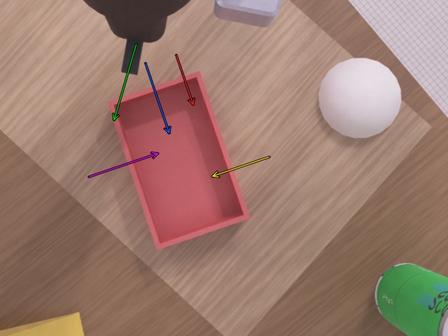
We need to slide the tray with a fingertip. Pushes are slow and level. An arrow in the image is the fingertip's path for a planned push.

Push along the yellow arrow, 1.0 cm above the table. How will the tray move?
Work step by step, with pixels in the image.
The push goes from (269, 156) to (212, 176).
In the image, it goes mostly left.
The center of mass is at (178, 159).
The push's line passes below the center of mass.
Pushing left, below the center of mass, turns it clockwise.
Answer: It slides, and turns clockwise by about 15° (seen from above).
